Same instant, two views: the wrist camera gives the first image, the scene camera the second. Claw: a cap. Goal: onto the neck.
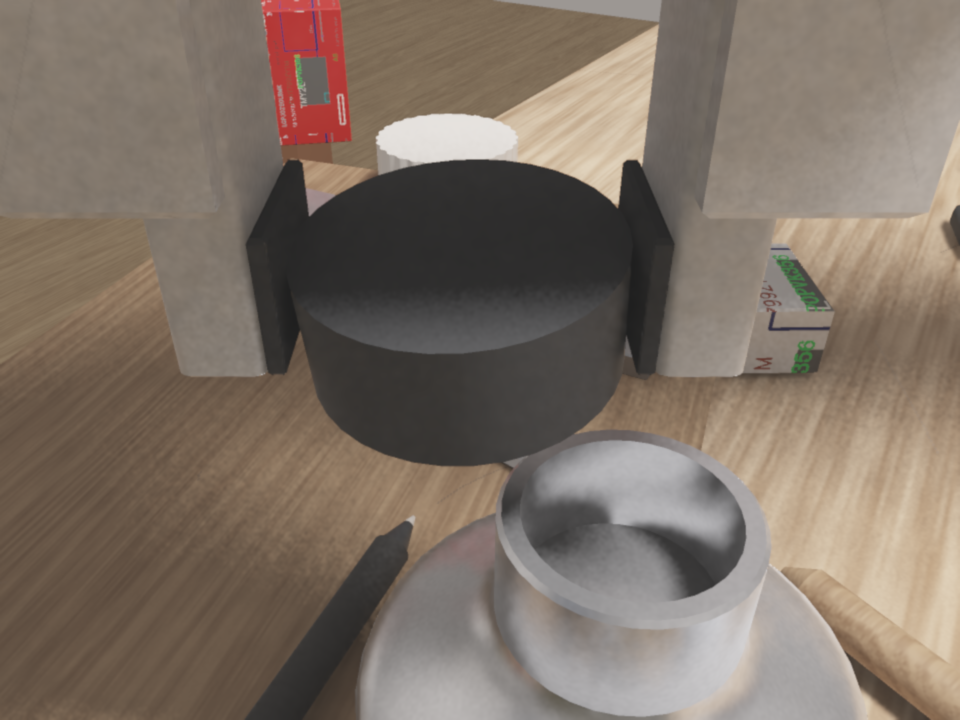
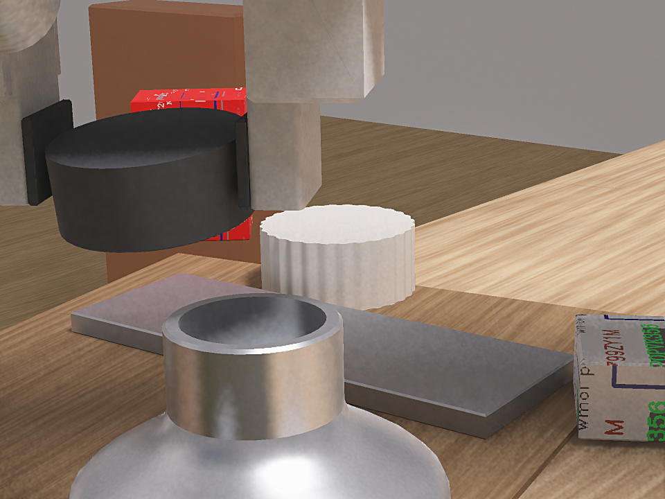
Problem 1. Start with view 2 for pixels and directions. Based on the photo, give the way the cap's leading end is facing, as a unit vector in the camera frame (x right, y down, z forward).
[0.10, 0.93, 0.36]
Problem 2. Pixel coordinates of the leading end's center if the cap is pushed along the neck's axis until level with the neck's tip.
[163, 298]
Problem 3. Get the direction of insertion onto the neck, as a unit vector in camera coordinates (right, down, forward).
[0.02, 0.96, 0.27]
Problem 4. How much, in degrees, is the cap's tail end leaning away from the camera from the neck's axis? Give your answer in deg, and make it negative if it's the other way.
-5.2
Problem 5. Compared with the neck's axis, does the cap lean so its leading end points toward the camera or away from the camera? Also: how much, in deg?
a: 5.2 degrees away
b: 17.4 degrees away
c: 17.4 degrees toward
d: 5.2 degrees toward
a
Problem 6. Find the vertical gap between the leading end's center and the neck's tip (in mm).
15 mm
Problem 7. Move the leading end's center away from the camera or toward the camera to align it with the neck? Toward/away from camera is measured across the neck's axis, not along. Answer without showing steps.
toward
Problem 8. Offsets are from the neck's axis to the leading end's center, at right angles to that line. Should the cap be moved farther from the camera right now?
No
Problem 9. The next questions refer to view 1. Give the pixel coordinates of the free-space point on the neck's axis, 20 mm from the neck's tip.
[652, 370]
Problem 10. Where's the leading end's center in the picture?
[467, 351]
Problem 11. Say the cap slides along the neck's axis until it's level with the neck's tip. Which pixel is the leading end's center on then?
[468, 454]
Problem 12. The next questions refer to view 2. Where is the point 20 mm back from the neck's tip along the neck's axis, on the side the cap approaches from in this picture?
[247, 206]
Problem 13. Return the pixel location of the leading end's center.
[158, 216]
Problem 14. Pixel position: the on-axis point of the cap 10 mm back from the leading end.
[150, 162]
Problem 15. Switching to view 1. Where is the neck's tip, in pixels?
[631, 512]
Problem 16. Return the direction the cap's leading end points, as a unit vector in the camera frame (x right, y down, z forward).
[0.06, 0.75, 0.66]
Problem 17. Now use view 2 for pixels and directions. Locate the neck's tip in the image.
[252, 319]
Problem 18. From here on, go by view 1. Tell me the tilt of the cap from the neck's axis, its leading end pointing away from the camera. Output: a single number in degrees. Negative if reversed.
6.6
